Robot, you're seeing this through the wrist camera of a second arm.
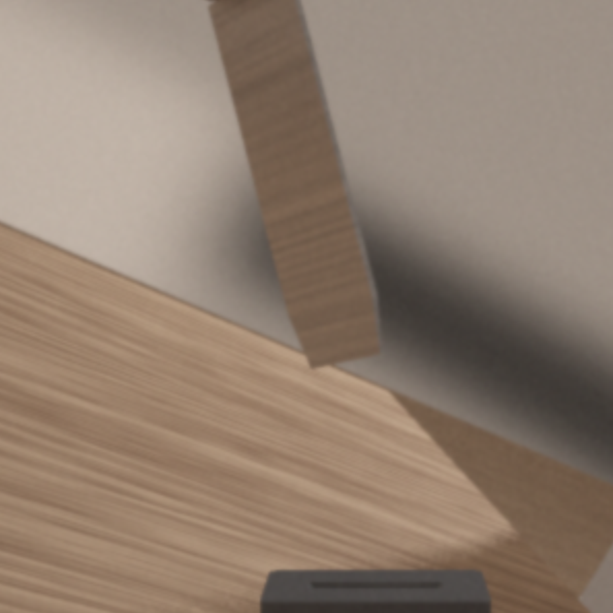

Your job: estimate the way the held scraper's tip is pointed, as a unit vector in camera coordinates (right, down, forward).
[0.25, 0.97, 0.02]
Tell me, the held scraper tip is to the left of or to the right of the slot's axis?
Left
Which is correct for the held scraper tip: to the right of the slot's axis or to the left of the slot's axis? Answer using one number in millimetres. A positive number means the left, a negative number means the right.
+4
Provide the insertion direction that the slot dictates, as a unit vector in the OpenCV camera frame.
[0.00, 1.00, 0.06]
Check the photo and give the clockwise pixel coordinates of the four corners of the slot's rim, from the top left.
[312, 583], [438, 583], [439, 587], [312, 587]
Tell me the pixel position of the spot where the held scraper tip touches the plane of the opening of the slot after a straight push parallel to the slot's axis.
[346, 580]
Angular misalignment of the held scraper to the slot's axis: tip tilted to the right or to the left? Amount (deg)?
14° right
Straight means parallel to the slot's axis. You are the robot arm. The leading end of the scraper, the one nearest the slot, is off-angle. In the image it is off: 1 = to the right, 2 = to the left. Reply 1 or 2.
1
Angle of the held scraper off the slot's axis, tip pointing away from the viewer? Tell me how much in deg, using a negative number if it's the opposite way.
-3
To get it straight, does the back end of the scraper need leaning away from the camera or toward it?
Toward the camera
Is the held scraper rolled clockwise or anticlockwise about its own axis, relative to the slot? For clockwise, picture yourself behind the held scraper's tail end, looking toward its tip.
Clockwise
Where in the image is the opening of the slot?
[375, 585]
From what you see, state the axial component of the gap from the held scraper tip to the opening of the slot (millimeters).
31
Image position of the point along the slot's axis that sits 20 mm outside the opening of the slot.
[375, 440]
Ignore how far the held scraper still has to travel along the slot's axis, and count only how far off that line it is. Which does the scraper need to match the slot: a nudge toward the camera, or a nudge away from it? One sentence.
It needs a nudge toward the camera.
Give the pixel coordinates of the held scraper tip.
[345, 361]
